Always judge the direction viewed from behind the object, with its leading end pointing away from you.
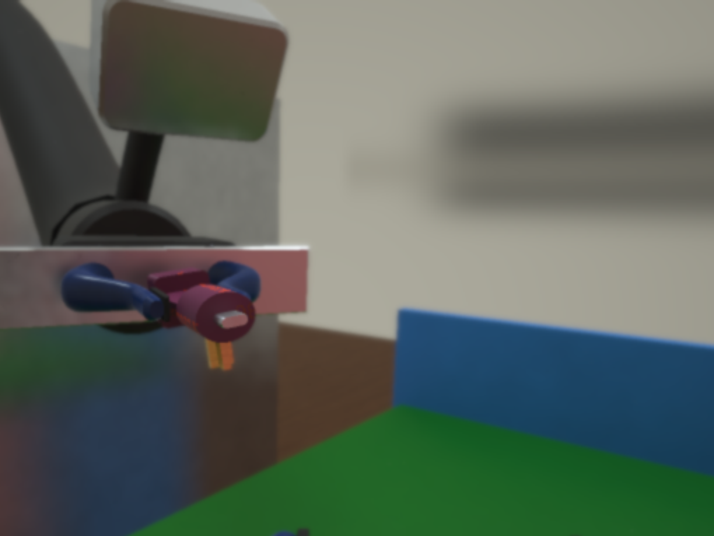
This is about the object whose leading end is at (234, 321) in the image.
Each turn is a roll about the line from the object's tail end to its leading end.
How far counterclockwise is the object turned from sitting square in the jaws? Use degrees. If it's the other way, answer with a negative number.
-8
